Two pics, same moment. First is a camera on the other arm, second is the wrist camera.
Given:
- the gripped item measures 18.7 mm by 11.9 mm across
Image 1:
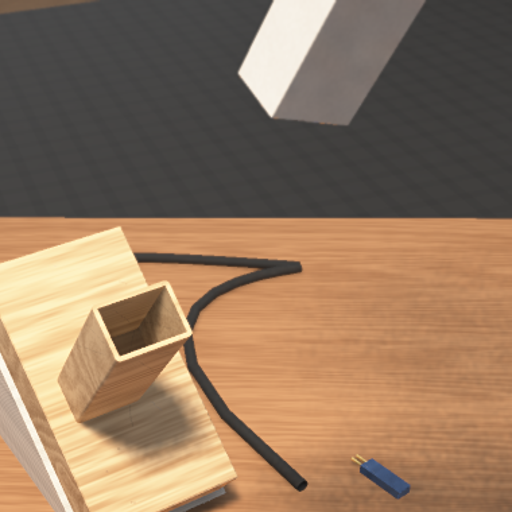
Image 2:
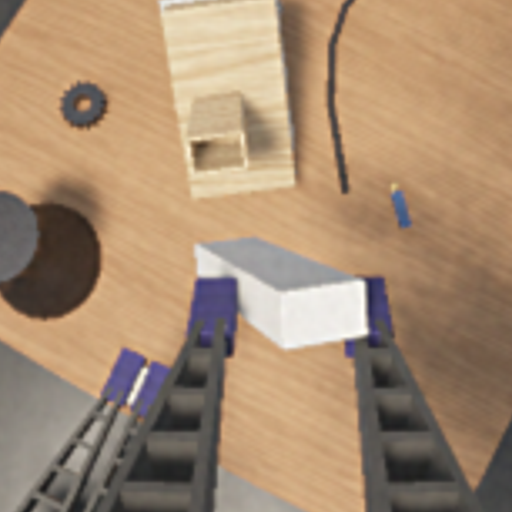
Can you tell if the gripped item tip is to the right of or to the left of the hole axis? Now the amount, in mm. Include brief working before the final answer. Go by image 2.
Tip at (226, 259), hole at (216, 153)
Gap along the axis ≈ 92.8 mm
Pushed straight in, it lands at (227, 148)
Its miss has a component of 10.6 px right
Scale that way ≈ 2.42 px/mm
Offset = 10.6 / 2.42 = 4.4 mm
Final answer: 4.4 mm right

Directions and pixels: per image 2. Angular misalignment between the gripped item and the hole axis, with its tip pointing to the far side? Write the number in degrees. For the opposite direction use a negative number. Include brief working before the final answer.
Tip at (226, 259)
50 mm back along its center line: (281, 290)
If it were straight, that would be at (227, 358)
The difference has a component of 58.3 px to the near side
At about 3.4 px/mm, that's 58.3 / 3.4 = 17.1 mm
Its tail end leans asin(17.1 / 50) = 20° that way, so its tip points to the far side
Final answer: 20

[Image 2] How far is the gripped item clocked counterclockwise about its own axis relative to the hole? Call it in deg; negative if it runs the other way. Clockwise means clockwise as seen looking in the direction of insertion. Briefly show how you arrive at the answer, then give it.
Across its tip, its midline runs from (225, 240) to (228, 278)
Matched to the hole, that would run from (223, 240) to (230, 278)
So it's rolled about 6° clockwise
Final answer: -6

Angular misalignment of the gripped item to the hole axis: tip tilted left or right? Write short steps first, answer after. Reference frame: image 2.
Tip at (226, 259)
50 mm back along its center line: (281, 290)
If it were straight, that would be at (227, 358)
The difference has a component of 52.7 px right
At about 4.11 px/mm, that's 52.7 / 4.11 = 12.8 mm
Its tail end leans asin(12.8 / 50) = 15° that way, so its tip points left
Final answer: left
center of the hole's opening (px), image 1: (142, 320)
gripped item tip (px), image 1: (293, 101)
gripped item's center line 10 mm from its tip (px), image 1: (322, 48)
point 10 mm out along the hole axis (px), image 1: (152, 305)
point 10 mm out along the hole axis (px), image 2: (216, 163)
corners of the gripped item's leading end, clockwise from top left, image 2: (195, 243), (254, 236), (257, 274), (198, 282)
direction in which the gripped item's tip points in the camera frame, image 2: [-0.34, -0.13, 0.93]
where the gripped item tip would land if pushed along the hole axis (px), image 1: (155, 310)
